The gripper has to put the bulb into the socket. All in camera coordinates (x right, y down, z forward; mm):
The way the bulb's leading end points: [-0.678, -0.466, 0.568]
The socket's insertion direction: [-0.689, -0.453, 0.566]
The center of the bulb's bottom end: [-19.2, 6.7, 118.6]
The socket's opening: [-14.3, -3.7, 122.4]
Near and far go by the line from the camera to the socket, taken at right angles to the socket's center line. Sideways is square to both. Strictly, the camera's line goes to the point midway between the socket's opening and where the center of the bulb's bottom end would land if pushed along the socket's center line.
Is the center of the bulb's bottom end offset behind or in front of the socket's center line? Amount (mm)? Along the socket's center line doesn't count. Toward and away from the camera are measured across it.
In front, 1 mm
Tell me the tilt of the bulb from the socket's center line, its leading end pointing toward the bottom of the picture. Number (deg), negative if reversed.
-1
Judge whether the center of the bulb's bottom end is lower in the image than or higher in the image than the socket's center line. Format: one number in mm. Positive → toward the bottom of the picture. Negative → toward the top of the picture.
12
